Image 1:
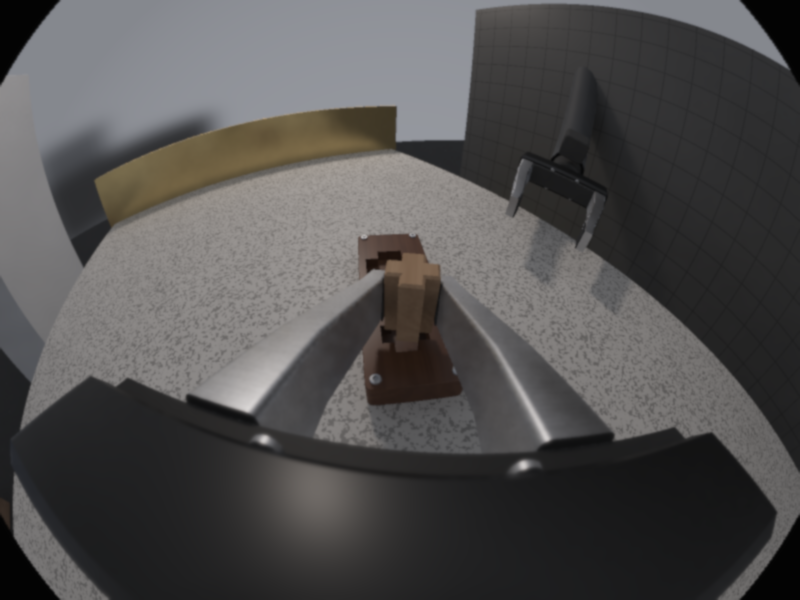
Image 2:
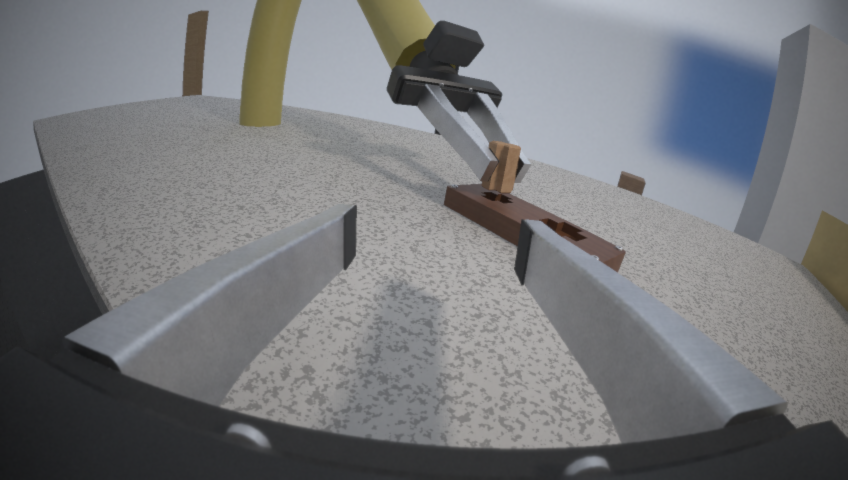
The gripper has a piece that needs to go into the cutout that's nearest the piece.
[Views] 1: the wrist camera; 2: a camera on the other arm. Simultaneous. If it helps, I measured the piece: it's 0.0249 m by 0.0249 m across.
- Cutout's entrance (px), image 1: [404, 332]
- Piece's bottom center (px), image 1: [408, 324]
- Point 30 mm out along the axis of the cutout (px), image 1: [407, 291]
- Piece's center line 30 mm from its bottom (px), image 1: [412, 283]
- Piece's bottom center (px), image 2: [497, 189]
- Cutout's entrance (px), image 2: [497, 197]
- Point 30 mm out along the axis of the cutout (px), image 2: [504, 163]
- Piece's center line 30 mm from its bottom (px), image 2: [503, 154]
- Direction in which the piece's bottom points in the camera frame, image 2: [-0.13, 0.91, 0.39]
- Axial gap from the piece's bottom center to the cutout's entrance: 7.0 mm
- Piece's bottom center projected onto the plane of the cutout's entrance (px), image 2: [495, 197]
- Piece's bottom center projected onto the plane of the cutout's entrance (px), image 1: [407, 333]

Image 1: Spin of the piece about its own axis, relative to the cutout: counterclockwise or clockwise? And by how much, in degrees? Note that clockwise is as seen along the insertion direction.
Clockwise, 13 degrees

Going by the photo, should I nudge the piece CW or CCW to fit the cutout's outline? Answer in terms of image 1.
Nudge it 13° CCW.

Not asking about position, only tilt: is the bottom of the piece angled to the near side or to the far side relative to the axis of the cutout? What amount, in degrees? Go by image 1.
Far side, 2 degrees

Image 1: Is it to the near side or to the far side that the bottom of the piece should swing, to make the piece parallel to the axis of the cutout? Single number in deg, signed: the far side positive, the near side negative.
-2

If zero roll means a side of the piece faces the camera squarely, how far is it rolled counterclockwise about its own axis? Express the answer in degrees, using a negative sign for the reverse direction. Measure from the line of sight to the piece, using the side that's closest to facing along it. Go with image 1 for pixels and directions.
0

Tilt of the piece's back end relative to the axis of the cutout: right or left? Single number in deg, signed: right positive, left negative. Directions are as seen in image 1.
0

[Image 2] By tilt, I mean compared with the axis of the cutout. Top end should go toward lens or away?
toward
